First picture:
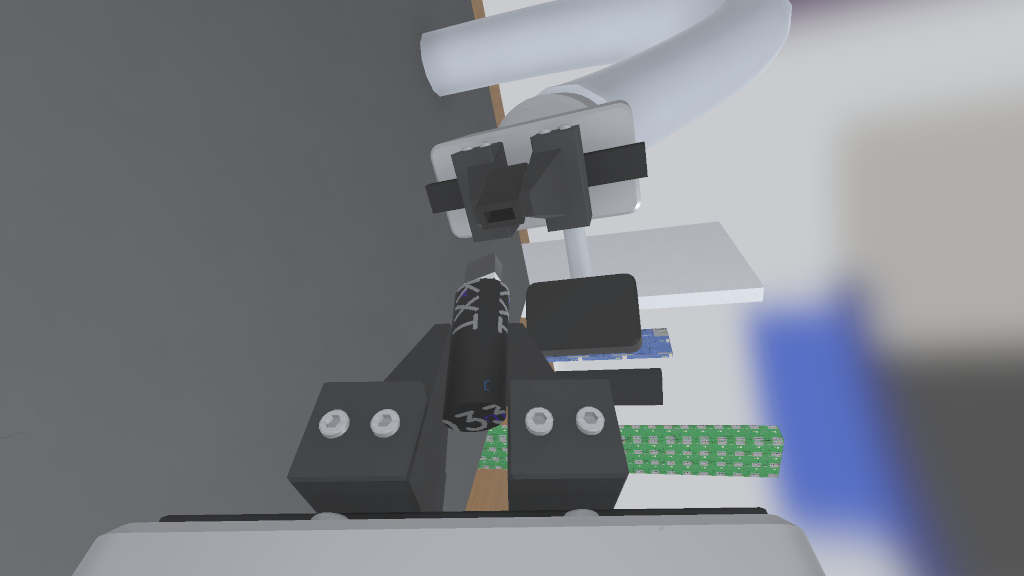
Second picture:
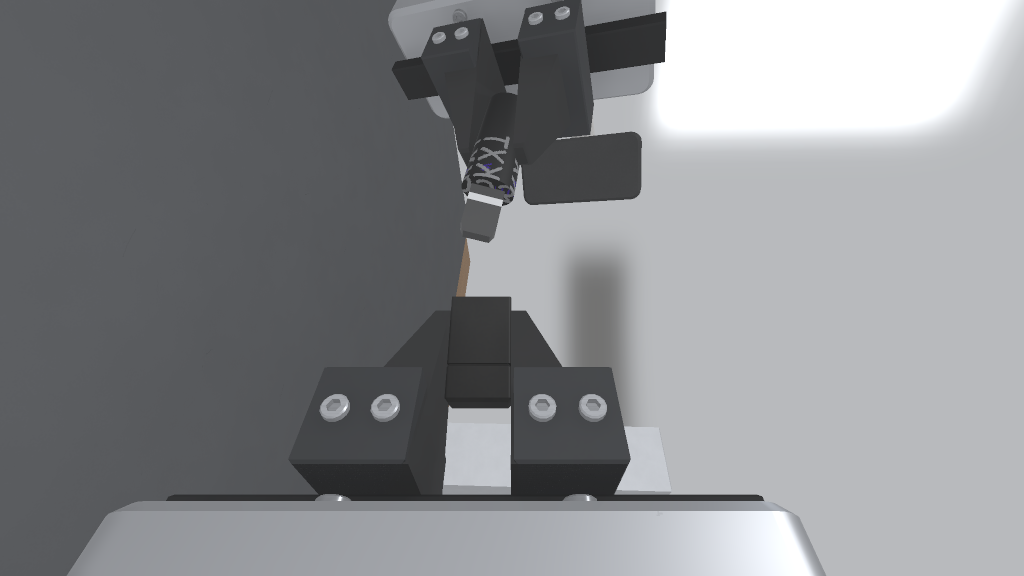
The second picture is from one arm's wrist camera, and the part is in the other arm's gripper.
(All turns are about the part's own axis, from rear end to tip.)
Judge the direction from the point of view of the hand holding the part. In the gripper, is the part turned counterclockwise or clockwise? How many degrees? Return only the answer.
counterclockwise, 26°
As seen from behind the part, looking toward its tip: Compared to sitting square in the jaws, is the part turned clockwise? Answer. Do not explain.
no
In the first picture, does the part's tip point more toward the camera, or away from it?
away
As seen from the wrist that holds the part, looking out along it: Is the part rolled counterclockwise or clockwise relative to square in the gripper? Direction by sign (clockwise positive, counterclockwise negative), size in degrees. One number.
-26
